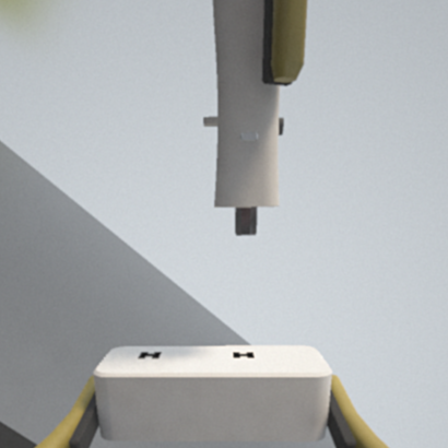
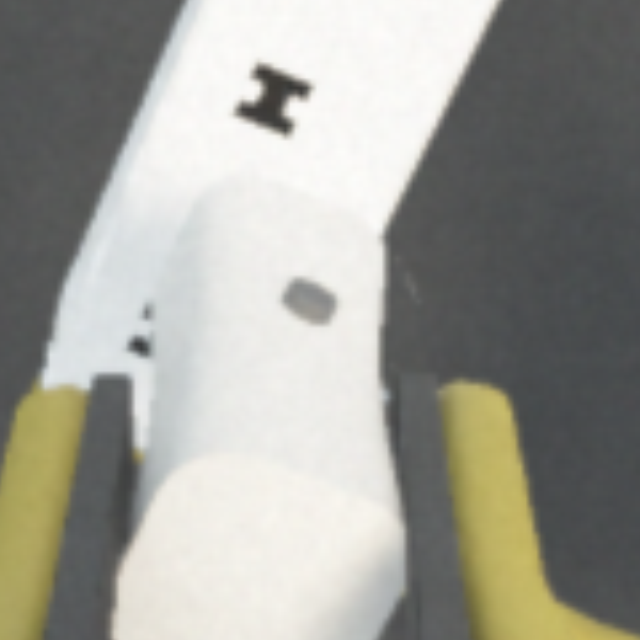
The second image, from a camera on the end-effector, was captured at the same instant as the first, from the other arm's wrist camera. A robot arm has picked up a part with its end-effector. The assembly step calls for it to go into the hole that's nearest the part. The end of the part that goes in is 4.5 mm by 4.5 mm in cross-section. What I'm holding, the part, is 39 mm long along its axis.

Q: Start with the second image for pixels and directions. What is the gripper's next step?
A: It's lined up and straight, so push it straight in.
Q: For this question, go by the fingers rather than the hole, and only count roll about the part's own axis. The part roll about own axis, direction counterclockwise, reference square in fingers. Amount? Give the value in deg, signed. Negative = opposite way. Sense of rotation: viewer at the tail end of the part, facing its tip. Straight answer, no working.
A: -24
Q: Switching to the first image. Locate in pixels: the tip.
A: (245, 235)
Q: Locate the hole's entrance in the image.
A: (243, 354)
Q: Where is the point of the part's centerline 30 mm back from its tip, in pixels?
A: (248, 67)
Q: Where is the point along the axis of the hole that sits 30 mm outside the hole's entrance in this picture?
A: (245, 219)
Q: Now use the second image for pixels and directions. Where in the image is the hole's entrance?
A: (273, 100)
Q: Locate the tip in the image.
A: (268, 245)
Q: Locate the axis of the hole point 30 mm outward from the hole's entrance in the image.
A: (268, 266)
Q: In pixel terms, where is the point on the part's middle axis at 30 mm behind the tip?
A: (261, 485)
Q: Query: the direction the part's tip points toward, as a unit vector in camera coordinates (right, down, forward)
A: [0.02, -0.46, 0.89]
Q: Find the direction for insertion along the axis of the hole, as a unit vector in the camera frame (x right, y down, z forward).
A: [0.02, -0.46, 0.89]
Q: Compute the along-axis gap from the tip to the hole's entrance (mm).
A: 26.8 mm
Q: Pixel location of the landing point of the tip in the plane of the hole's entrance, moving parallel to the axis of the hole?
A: (272, 100)
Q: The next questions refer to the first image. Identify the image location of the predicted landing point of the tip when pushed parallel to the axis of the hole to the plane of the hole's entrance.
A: (243, 354)
